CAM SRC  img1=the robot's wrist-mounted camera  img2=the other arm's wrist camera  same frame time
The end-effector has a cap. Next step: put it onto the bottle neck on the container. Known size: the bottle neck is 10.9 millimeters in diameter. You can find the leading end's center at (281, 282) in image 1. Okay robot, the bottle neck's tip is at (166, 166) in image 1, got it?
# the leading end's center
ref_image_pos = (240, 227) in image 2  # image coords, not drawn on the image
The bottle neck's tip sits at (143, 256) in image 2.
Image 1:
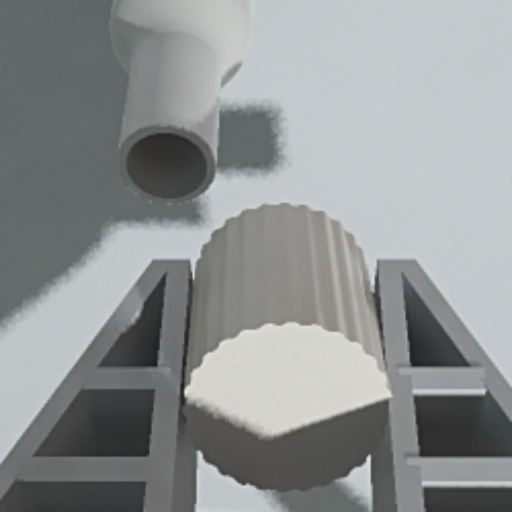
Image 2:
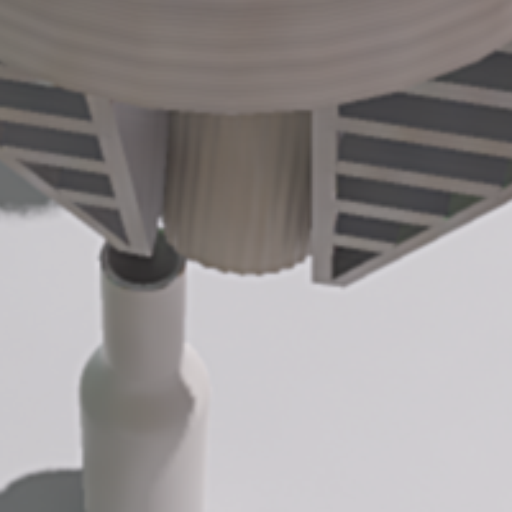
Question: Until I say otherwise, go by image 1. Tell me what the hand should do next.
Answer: Swing the cap's back end 14° away from the camera, pivoting on its leading end. Shift the cap 13 mm left and 4 mm towards the camera. Then push it straight on.
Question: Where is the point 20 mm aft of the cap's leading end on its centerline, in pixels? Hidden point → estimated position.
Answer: (286, 392)
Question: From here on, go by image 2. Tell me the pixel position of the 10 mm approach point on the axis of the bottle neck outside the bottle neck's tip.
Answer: (142, 201)
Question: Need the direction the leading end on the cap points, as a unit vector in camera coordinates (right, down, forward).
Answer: [-0.08, 0.76, 0.65]
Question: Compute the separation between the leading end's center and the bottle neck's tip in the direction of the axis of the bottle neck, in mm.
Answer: 14 mm
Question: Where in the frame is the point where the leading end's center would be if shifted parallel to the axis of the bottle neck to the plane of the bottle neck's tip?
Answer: (236, 302)
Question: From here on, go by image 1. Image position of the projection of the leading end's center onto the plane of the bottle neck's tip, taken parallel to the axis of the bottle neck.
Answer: (280, 198)
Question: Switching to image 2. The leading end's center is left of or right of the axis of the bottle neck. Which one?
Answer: right
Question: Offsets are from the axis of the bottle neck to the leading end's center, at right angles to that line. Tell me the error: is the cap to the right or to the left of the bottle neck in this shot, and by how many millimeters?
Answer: To the right, 11 millimeters
